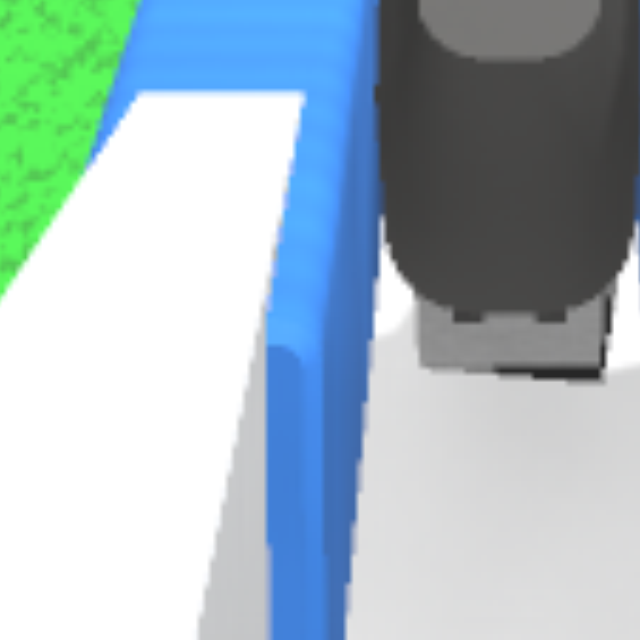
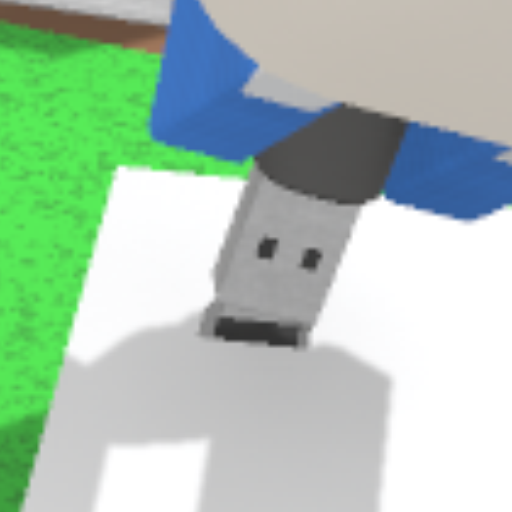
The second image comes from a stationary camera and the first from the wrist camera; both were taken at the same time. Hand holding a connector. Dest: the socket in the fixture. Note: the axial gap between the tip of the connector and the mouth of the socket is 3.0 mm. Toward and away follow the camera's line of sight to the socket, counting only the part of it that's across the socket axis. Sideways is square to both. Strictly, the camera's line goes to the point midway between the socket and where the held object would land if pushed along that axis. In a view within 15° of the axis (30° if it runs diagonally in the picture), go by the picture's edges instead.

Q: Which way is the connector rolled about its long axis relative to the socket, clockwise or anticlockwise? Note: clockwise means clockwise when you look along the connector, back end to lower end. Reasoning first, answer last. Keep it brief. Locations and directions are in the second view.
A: Across its lower end, its midline runs from (211, 279) to (310, 304)
Matched to the socket, that would run from (212, 275) to (310, 308)
So it's rolled about 11° anticlockwise
=> anticlockwise
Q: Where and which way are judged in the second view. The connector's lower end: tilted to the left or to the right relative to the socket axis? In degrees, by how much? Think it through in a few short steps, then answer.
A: Lower end at (261, 291)
10 mm back along its center line: (303, 182)
If it were straight, that would be at (270, 176)
The difference has a component of 33.0 px to the right
At about 13.19 px/mm, that's 33.0 / 13.19 = 2.5 mm
Its back end leans asin(2.5 / 10) = 14° that way, so its lower end points to the left
=> 14° left
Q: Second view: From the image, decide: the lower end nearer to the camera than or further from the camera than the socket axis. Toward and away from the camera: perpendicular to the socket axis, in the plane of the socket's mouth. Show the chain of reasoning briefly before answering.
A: The second view: lower end at (261, 291), socket at (257, 318)
The first view: lower end at (509, 288), socket at (526, 292)
Let g be the gap along the axis, d the offset away from the second view's camera, and s the offset to the right in the second view
s ≈ 0.1 mm
In the second view it looks 2.1 mm out along the axis: 0.87 g + 0.49 d = 2.1
In the first view it looks -0.6 mm across the axis (right is positive): 0.58 d + 0.81 s = -0.6
Solving: g = 3.1 mm, d = -1.2 mm
=> nearer
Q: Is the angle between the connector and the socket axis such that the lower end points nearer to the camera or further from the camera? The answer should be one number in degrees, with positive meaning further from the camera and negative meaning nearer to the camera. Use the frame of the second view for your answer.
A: -1
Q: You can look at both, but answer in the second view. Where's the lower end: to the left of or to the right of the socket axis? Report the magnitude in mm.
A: 0.1 mm right
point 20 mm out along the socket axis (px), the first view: (407, 84)
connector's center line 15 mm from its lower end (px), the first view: (509, 133)
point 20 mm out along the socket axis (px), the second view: (275, 87)
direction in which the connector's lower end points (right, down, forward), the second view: [-0.32, 0.83, 0.46]
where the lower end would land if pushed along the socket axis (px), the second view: (258, 325)
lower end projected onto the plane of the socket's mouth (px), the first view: (525, 316)
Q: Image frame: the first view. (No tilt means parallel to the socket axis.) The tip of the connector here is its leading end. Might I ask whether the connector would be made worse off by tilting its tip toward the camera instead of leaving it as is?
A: No
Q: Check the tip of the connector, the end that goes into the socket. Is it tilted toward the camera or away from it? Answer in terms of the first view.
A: Away from it
